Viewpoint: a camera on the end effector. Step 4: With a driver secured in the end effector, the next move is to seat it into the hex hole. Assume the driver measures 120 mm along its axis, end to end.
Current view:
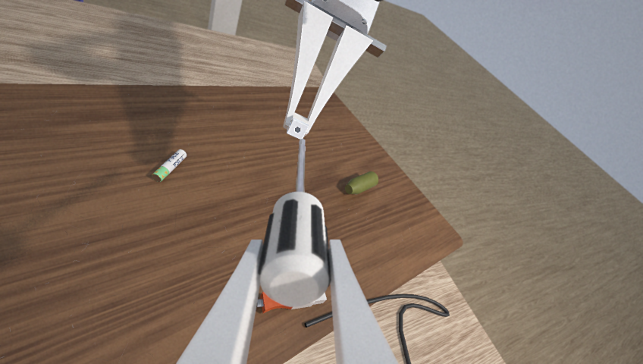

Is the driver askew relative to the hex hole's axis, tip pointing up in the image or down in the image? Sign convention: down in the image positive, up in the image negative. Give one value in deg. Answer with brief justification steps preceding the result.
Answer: Tip at (302, 141)
50 mm back along its center line: (300, 176)
If it were straight, that would be at (303, 171)
The difference has a component of 4.6 px down in the image
At about 1.92 px/mm, that's 4.6 / 1.92 = 2.4 mm
Its rear end leans asin(2.4 / 50) = 3° that way, so its tip points up in the image
=> -3
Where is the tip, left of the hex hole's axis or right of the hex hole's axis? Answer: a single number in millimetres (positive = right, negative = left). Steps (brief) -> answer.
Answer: Tip at (302, 141), hex hole at (297, 129)
Gap along the axis ≈ 23.5 mm
Pushed straight in, it lands at (302, 131)
Its miss has a component of 4.4 px right
Scale that way ≈ 1.44 px/mm
Offset = 4.4 / 1.44 = 3.1 mm
=> +3.1
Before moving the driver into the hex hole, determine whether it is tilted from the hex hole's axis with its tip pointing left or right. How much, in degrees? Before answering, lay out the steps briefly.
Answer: Tip at (302, 141)
50 mm back along its center line: (300, 176)
If it were straight, that would be at (303, 171)
The difference has a component of 3.3 px left
At about 2.09 px/mm, that's 3.3 / 2.09 = 1.6 mm
Its rear end leans asin(1.6 / 50) = 2° that way, so its tip points right
=> right, 2°
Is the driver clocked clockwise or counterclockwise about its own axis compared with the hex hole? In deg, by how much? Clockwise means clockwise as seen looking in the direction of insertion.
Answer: Hard to tell from this view: somewhere between 6° clockwise and 35° counterclockwise. A closer look or another angle would help.
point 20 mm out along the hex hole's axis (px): (297, 138)
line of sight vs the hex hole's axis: 15°
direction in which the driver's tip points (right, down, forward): [-0.04, -0.46, 0.89]
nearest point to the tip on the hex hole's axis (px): (297, 139)
